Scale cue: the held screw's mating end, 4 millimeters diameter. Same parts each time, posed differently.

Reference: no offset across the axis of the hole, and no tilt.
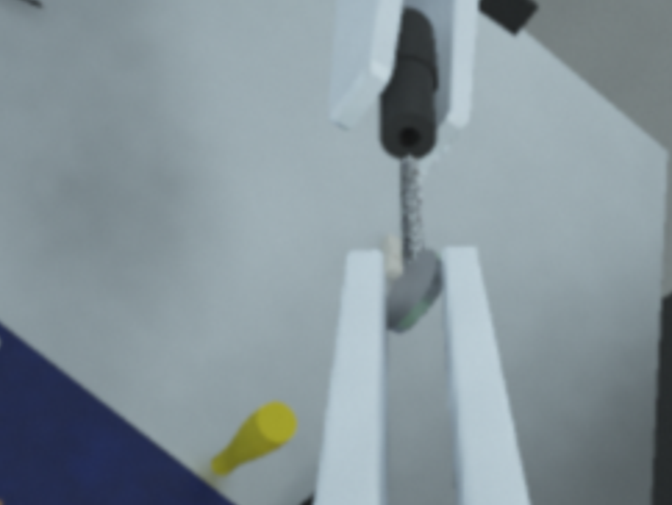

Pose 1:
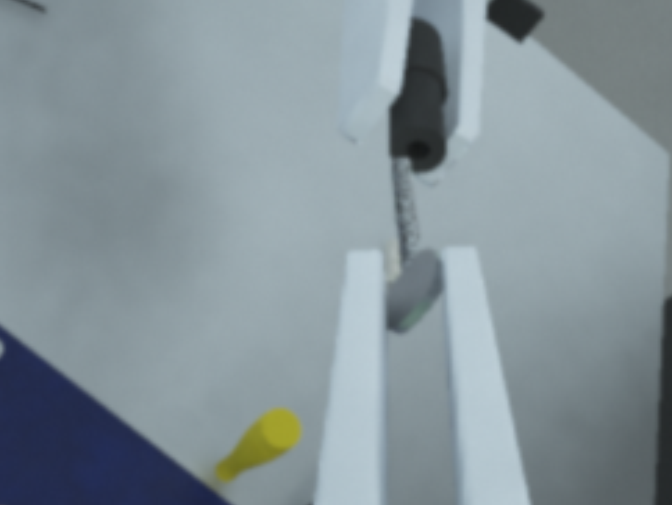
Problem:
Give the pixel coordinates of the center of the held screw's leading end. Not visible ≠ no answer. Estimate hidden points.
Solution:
(400, 165)
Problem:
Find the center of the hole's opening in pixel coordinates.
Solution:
(418, 150)

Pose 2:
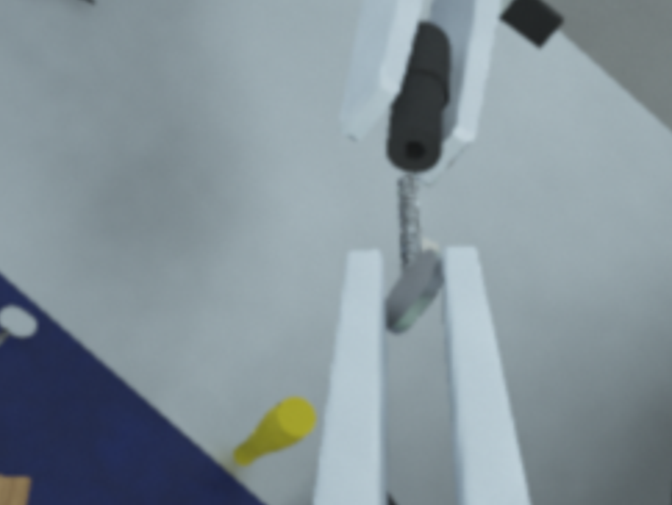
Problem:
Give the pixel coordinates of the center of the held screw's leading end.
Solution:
(407, 181)
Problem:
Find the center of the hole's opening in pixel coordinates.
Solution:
(414, 150)

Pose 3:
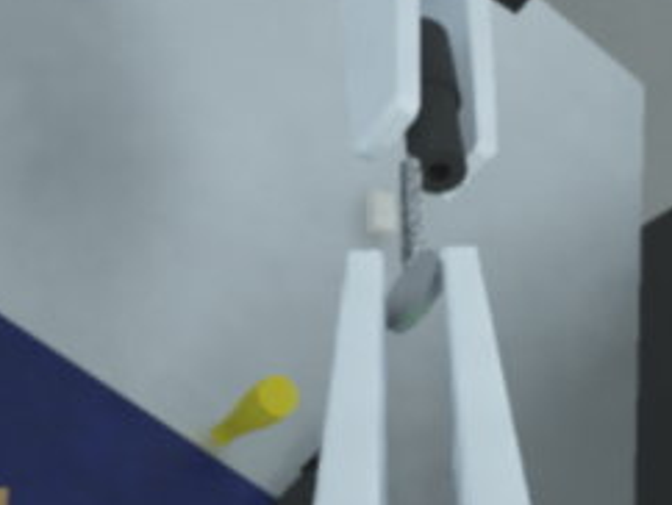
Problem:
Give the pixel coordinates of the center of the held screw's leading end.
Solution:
(409, 164)
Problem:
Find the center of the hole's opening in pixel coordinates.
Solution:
(438, 172)

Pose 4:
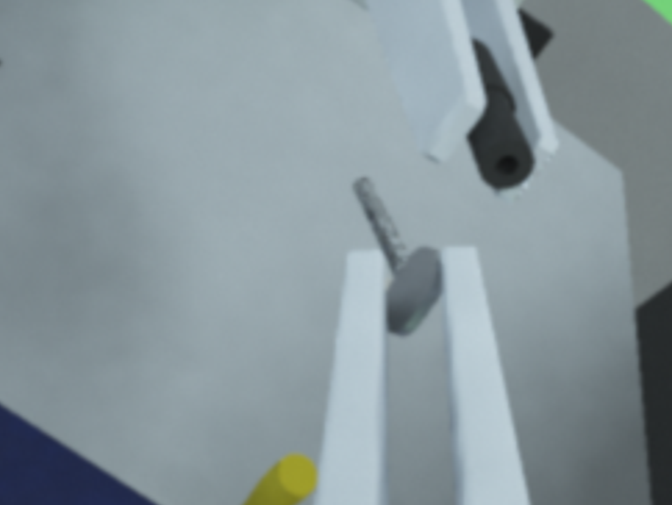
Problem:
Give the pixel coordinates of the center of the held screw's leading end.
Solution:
(362, 184)
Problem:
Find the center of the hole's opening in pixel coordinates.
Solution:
(507, 165)

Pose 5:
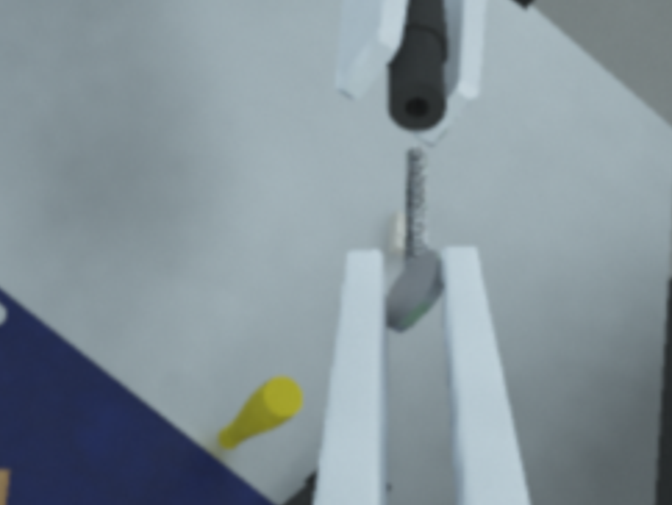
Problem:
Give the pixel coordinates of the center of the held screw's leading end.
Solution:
(416, 153)
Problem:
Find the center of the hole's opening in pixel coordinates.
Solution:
(417, 107)

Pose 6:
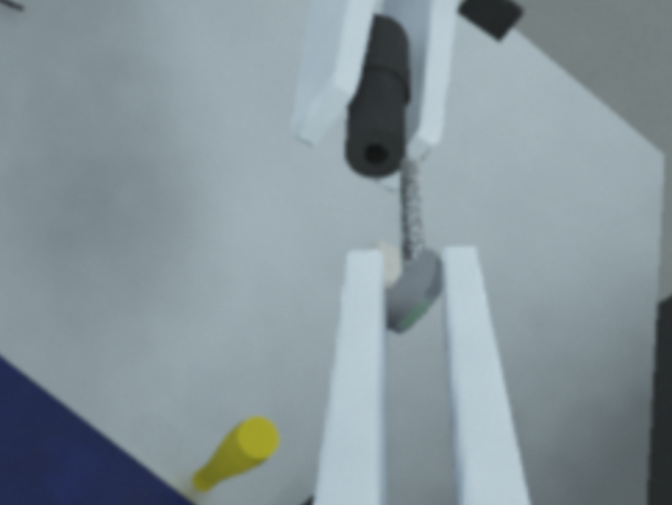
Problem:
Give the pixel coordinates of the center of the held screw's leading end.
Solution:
(409, 164)
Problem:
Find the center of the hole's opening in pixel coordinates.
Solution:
(375, 154)

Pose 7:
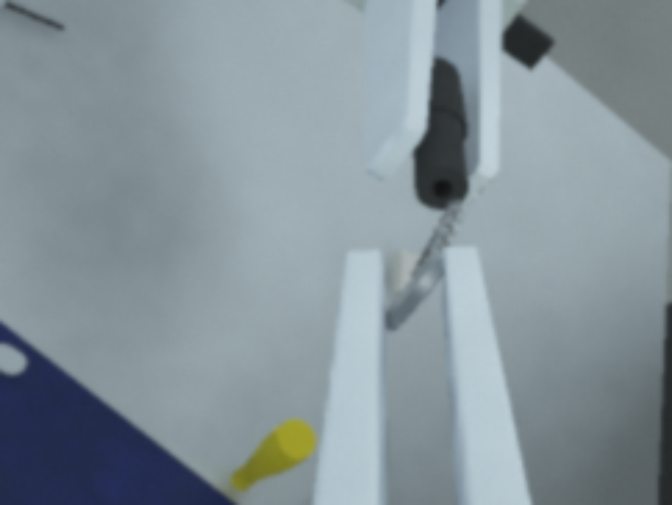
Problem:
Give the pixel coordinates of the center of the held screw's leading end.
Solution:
(456, 209)
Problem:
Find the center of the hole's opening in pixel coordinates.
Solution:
(442, 188)
